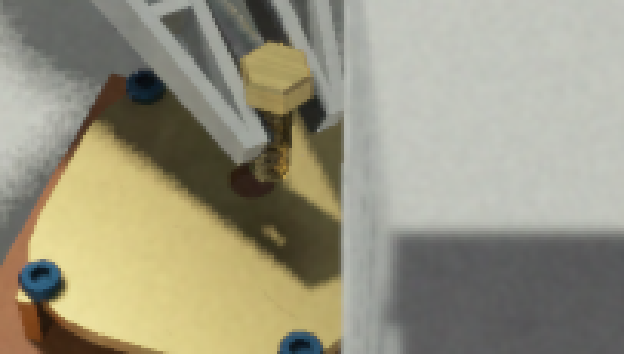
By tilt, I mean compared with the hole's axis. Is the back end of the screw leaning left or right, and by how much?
Right, 3.2°
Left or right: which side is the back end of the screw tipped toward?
Right
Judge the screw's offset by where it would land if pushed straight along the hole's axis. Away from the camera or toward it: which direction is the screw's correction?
Away from the camera.
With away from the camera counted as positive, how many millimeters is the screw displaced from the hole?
-2.3 mm
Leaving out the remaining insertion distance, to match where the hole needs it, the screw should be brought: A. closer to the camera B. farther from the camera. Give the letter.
B
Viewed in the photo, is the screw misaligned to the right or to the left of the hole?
Right
